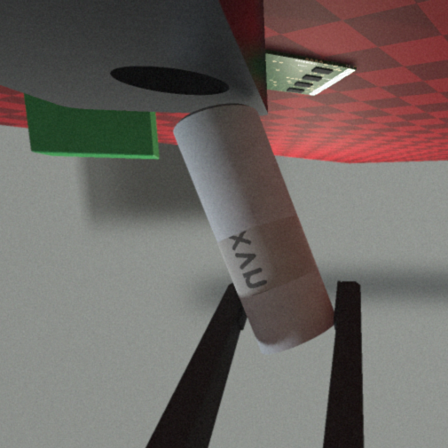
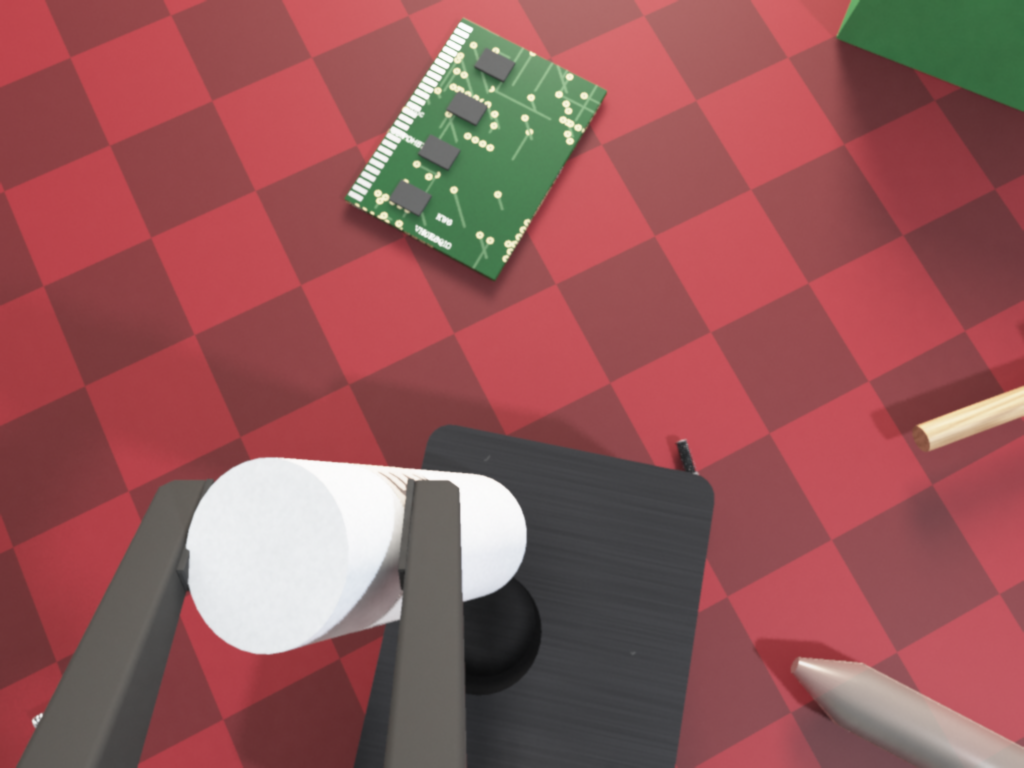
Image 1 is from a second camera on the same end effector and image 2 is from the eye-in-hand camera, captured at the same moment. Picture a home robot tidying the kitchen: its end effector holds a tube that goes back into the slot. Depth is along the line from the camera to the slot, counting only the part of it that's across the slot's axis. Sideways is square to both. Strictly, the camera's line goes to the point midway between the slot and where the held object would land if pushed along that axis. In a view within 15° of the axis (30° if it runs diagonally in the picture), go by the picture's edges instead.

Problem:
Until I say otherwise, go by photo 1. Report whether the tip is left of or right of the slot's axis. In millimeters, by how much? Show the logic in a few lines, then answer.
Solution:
Tip at (216, 120), slot at (173, 82)
Gap along the axis ≈ 5.0 mm
Pushed straight in, it lands at (215, 100)
Its miss has a component of 40.2 px right
Scale that way ≈ 4.67 px/mm
Offset = 40.2 / 4.67 = 8.6 mm
Final answer: Right, 8.6 mm
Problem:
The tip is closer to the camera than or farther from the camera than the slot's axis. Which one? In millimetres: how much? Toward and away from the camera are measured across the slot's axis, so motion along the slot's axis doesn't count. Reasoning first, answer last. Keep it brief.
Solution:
Tip at (216, 120), slot at (173, 82)
Gap along the axis ≈ 5.0 mm
Pushed straight in, it lands at (215, 100)
Its miss has a component of 13.9 px farther from the camera
Scale that way ≈ 0.95 px/mm
Offset = 13.9 / 0.95 = 14.6 mm
Final answer: Farther, 14.6 mm
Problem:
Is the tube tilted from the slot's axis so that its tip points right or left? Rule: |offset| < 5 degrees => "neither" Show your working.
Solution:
Tip at (216, 120)
50 mm back along its center line: (284, 294)
If it were straight, that would be at (227, 302)
The difference has a component of 53.8 px right
At about 3.79 px/mm, that's 53.8 / 3.79 = 14.2 mm
Its tail end leans asin(14.2 / 50) = 16° that way, so its tip points left
Final answer: Left
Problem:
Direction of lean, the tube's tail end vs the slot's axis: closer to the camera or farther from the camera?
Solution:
Closer
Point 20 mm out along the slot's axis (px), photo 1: (180, 175)
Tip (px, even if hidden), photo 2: (471, 535)
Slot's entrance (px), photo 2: (480, 630)
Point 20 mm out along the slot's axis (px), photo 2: (477, 638)
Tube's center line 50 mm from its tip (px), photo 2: (321, 549)
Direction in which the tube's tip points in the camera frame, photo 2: [0.33, 0.13, 0.93]
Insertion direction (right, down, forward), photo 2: [-0.01, 0.22, 0.98]
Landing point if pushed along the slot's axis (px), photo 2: (472, 536)
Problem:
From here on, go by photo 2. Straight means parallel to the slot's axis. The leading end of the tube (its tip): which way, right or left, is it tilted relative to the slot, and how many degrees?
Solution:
Right, 20°
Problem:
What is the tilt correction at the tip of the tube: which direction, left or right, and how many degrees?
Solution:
Left, 20°
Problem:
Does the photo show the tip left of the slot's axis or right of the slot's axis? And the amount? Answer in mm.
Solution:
Left, 1.7 mm
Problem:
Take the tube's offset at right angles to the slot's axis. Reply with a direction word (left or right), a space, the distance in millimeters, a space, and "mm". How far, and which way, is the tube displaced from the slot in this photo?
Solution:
left 1.7 mm
